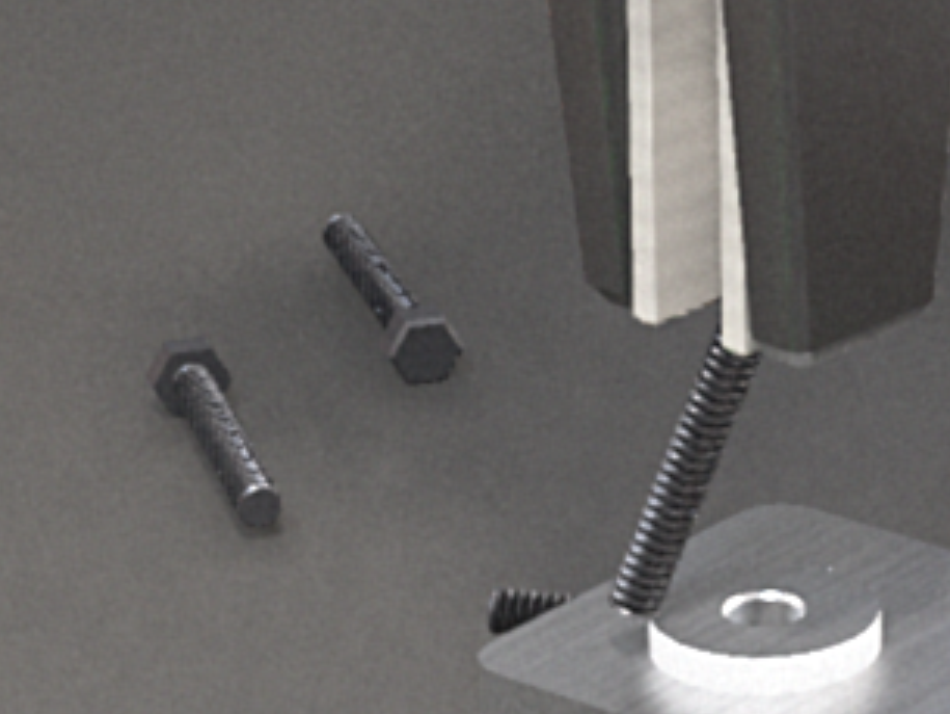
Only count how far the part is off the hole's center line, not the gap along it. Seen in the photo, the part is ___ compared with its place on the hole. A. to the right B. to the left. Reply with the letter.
B
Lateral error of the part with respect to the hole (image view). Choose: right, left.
Left
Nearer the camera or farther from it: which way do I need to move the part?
Farther from it.
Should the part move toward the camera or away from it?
away
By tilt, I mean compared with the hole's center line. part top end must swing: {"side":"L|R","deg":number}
{"side":"L","deg":21.0}
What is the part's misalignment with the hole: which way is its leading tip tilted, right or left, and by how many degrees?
Left, 21.0 degrees
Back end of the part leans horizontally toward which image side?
Right
